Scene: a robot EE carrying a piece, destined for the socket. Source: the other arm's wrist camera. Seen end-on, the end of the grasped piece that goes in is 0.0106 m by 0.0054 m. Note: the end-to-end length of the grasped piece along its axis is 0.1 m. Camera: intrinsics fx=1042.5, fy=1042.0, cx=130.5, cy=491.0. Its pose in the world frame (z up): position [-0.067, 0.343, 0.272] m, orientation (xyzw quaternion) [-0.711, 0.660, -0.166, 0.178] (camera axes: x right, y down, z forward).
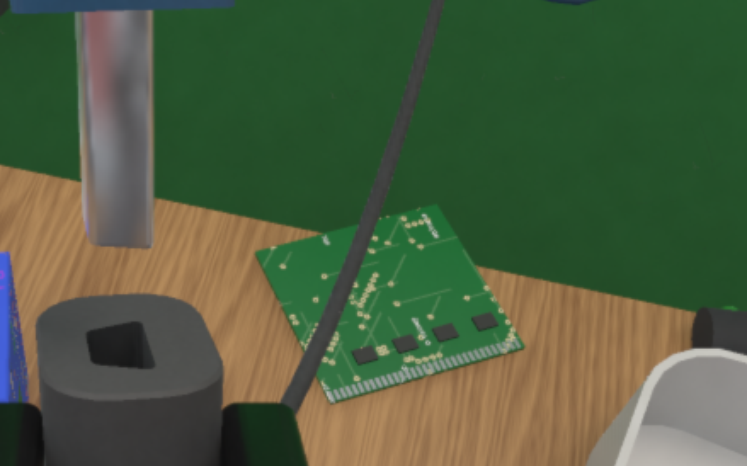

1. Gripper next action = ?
It's lined up and straight, so guide it straight in.

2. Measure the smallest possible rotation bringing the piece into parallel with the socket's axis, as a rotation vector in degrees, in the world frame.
[0, 0, 0]

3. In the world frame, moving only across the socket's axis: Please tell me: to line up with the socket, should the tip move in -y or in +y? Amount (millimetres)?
0 mm

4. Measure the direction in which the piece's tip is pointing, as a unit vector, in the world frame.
[-0.49, -0.05, -0.87]

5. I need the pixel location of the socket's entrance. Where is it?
(118, 345)

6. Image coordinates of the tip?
(116, 231)

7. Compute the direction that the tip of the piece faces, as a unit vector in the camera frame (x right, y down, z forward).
[0.01, 0.85, 0.53]

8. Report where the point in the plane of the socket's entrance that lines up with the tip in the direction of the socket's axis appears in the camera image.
(118, 345)
